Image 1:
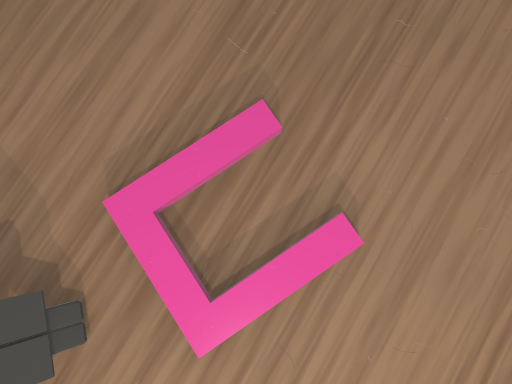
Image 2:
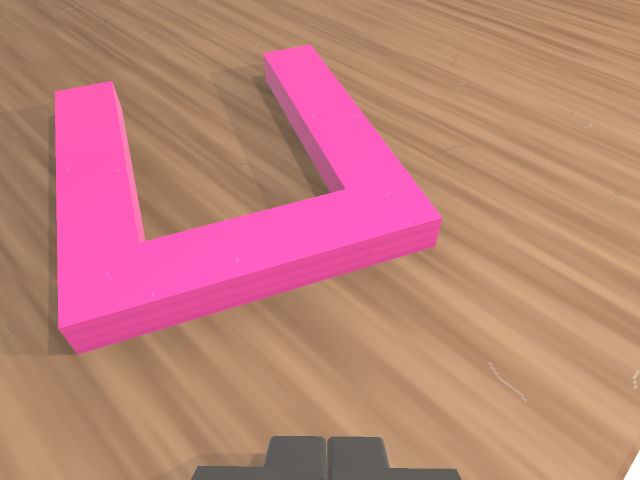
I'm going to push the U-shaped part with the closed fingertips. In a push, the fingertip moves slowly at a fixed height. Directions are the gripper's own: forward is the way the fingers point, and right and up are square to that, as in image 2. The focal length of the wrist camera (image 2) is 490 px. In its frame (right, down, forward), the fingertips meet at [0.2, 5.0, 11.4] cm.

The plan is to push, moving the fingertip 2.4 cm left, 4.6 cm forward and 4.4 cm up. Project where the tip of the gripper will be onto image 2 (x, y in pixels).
[251, 249]

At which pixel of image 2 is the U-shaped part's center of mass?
[230, 177]

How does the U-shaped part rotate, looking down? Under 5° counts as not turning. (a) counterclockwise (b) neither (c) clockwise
b
